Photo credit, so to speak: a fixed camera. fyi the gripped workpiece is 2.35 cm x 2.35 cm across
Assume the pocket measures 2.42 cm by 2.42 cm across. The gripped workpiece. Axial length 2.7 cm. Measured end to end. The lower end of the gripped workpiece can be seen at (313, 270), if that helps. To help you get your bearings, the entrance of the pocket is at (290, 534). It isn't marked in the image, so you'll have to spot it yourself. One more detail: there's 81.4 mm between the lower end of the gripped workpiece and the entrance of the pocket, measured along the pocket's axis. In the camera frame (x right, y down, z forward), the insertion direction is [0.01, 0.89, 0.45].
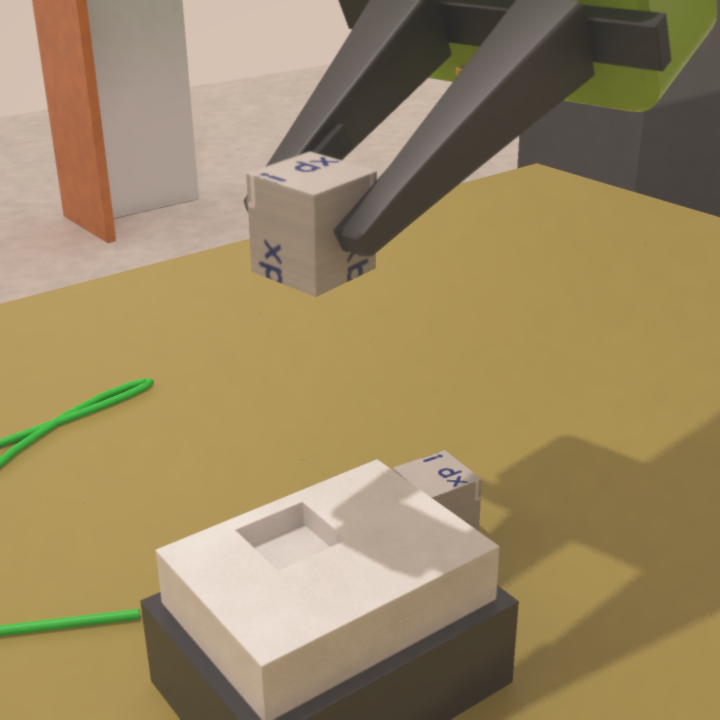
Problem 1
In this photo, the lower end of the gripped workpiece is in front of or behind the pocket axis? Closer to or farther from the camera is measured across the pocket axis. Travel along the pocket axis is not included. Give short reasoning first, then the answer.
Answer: Leading end at (313, 270), pocket at (290, 534)
Gap along the axis ≈ 81.4 mm
Pushed straight in, it lands at (321, 520)
Its miss has a component of 12.6 px away from the viewer
Scale that way ≈ 1.99 px/mm
Offset = 12.6 / 1.99 = 6.3 mm
Answer: Behind
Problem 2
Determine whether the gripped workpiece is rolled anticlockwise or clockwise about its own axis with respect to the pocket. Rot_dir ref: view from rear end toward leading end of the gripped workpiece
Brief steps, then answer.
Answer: Across its leading end, its midline runs from (282, 258) to (346, 282)
Matched to the pocket, that would run from (289, 255) to (339, 285)
So it's rolled about 13° anticlockwise
Answer: Anticlockwise
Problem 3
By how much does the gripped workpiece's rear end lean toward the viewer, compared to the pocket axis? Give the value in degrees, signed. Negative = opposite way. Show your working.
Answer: If it were straight, the gripped workpiece would be seen about 68° from end-on
It's seen about 66° from end-on
Its rear end leans 68 - 66 = 2° toward the viewer, so its leading end points away from the viewer
Answer: +2
